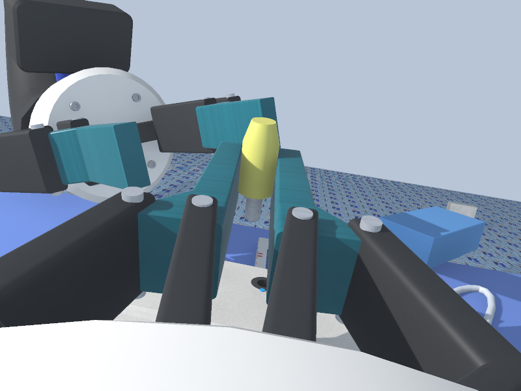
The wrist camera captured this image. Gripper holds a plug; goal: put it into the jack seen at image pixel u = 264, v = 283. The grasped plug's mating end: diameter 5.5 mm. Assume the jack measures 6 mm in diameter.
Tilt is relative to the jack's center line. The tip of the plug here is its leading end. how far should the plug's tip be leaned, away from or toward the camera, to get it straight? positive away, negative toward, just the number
-12°
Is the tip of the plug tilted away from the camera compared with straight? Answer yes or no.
yes
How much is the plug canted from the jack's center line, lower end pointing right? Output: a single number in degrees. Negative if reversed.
+1
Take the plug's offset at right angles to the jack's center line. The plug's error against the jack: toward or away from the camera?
Toward
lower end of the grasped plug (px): x=251, y=219
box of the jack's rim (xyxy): [256, 279, 271, 287]
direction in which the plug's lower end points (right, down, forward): [-0.11, 0.89, 0.45]
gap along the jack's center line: 29.6 mm
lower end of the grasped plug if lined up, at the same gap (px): x=275, y=213
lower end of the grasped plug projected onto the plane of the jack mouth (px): x=240, y=294
